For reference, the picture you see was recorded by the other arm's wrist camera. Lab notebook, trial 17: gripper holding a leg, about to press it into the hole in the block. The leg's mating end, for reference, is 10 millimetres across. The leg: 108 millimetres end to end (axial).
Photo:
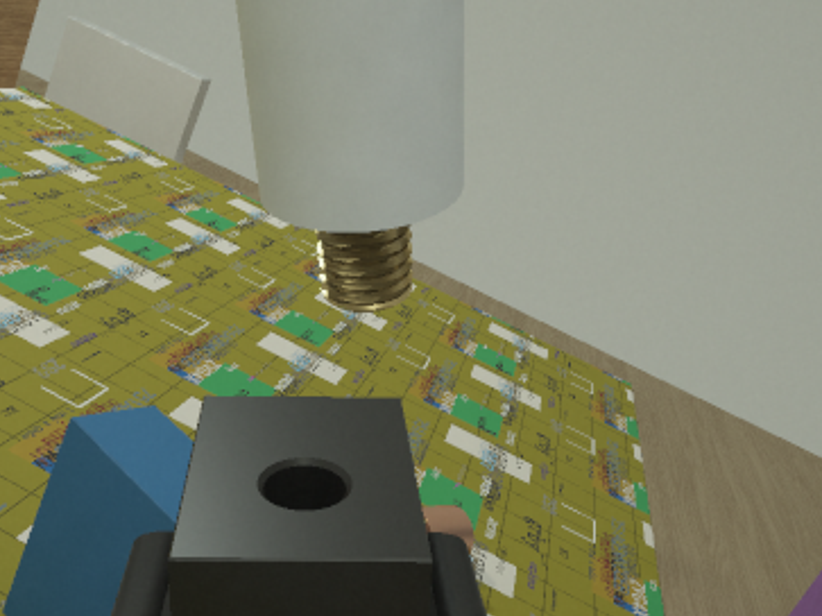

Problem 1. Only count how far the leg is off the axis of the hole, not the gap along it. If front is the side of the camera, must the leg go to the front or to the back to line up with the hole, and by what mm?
To the back, 6.6 mm.
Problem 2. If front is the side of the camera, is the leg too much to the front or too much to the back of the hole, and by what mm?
Too much to the front, 6.6 mm.
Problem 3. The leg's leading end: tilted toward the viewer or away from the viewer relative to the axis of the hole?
away
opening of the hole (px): x=304, y=482
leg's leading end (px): x=367, y=290
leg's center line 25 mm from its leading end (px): x=352, y=57
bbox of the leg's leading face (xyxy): [323, 268, 412, 313]
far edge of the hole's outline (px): x=306, y=460
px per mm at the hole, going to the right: 7.9
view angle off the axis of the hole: 56.6 degrees
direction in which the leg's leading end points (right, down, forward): [0.08, 0.85, 0.52]
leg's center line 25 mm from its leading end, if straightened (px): x=377, y=49
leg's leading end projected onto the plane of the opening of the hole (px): x=358, y=515
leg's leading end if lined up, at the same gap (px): x=307, y=267
